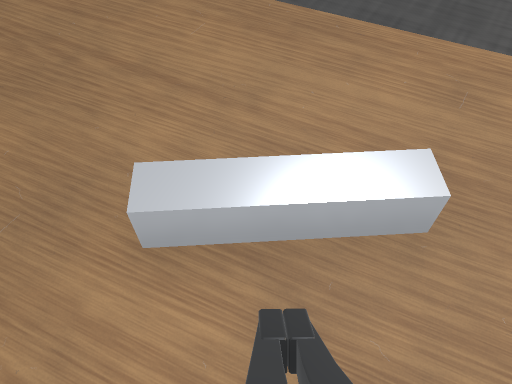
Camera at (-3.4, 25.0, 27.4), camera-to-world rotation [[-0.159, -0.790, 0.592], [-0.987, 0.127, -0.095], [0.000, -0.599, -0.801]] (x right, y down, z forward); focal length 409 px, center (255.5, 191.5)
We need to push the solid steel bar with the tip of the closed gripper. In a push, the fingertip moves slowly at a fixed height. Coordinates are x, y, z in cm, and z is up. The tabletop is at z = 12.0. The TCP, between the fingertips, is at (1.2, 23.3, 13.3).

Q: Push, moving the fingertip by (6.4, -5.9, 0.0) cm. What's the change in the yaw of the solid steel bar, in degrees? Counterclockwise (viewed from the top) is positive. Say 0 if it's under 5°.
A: 24
